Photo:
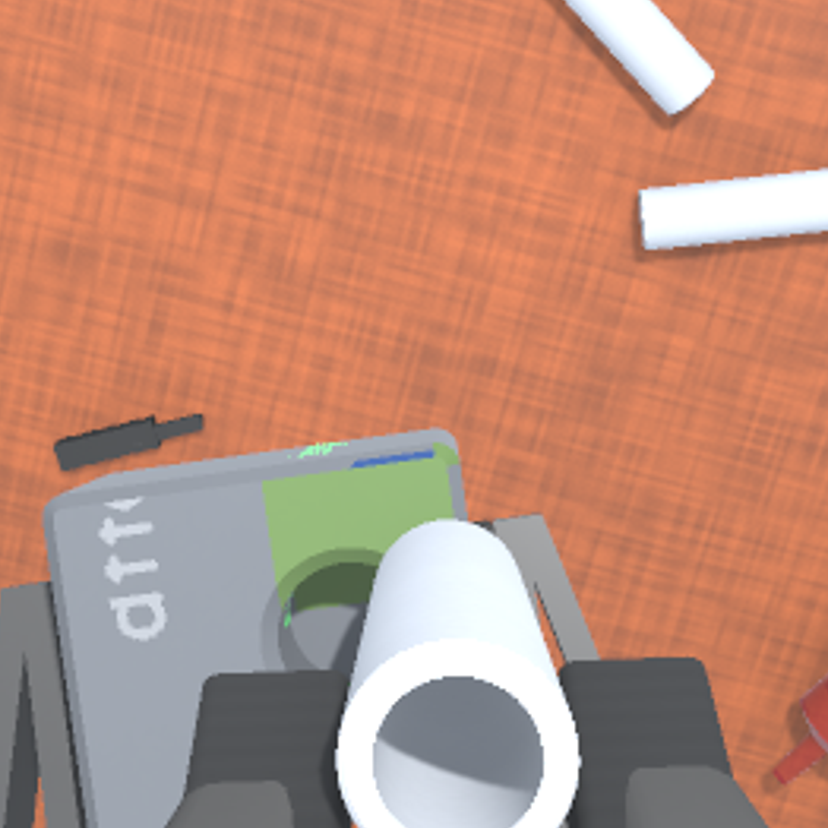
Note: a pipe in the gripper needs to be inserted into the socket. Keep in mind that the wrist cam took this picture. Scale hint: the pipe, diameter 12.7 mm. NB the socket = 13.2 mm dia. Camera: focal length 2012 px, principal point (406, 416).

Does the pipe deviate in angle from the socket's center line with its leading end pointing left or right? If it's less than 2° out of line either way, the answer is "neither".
neither
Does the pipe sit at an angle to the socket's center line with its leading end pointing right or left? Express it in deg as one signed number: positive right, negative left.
-0.2
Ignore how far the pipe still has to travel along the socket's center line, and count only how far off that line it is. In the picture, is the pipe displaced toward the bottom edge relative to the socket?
No
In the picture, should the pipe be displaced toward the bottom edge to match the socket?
Yes
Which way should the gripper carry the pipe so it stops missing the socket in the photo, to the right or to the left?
It should carry it to the left.
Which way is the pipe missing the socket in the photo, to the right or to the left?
It's missing it to the right.
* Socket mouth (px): (350, 638)
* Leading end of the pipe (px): (448, 594)
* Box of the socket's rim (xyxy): [276, 564, 425, 712]
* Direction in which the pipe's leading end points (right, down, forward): [0.01, -0.04, 1.00]
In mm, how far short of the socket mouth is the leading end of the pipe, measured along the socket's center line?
Unclear when looking along the axis: about 0 to 12 mm. A side view would settle it.
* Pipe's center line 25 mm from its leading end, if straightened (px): (449, 638)
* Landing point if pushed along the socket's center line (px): (447, 585)
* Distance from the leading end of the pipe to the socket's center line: 10 mm
